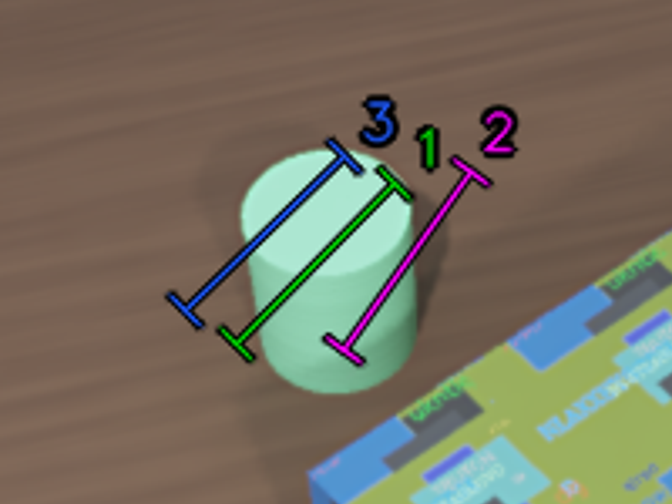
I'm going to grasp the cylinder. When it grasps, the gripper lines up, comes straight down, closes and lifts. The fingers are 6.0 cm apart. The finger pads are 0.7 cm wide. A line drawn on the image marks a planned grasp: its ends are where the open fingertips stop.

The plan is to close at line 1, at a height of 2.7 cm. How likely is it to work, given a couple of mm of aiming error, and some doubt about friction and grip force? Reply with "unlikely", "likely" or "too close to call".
likely
